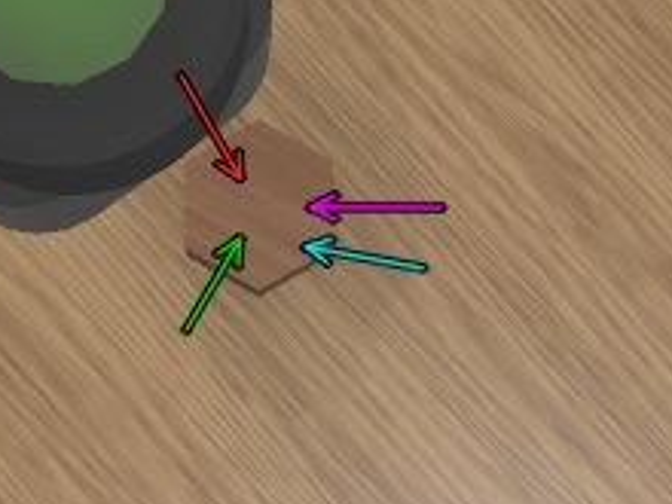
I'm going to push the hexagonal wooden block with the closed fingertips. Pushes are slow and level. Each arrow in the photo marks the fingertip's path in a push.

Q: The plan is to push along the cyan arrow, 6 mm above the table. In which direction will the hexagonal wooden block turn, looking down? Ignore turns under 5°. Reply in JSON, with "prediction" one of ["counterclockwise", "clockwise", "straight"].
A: {"prediction": "clockwise"}

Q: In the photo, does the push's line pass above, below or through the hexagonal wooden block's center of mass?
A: Below it

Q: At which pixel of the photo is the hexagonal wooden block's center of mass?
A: [259, 209]
